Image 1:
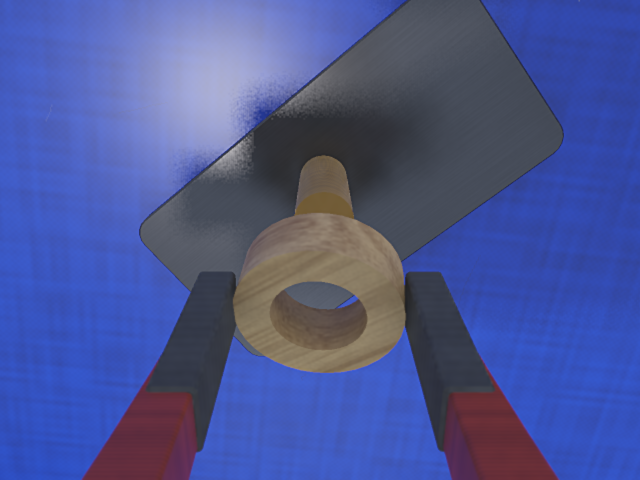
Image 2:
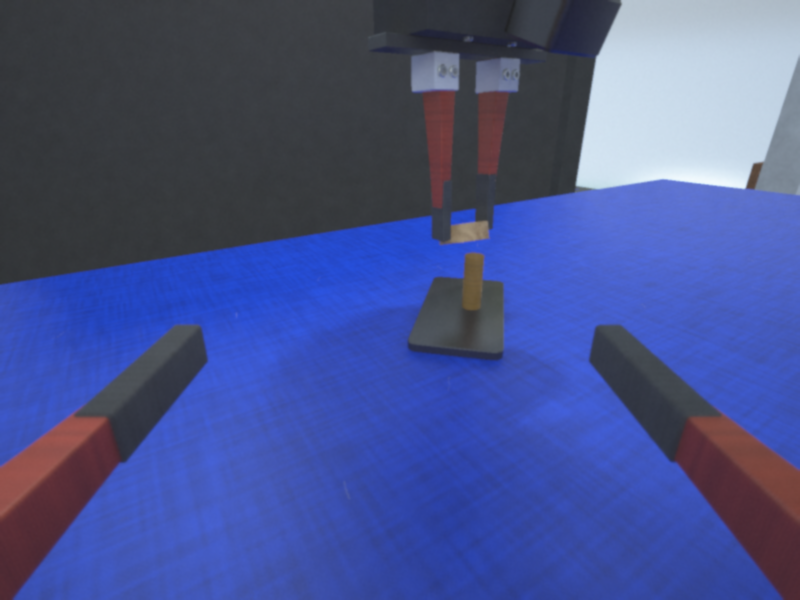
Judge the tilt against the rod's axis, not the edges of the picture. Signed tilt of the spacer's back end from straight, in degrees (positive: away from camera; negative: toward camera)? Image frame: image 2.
+16°
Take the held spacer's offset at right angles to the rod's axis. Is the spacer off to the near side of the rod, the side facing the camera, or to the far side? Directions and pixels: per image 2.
far
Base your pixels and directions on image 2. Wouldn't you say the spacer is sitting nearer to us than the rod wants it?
No
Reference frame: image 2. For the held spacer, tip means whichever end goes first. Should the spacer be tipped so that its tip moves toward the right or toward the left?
Its tip should move toward the left.
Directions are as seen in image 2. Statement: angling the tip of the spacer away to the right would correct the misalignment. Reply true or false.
false
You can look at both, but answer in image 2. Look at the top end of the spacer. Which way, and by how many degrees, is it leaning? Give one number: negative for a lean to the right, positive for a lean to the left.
+10°
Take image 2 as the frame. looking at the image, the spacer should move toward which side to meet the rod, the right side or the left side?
the right side
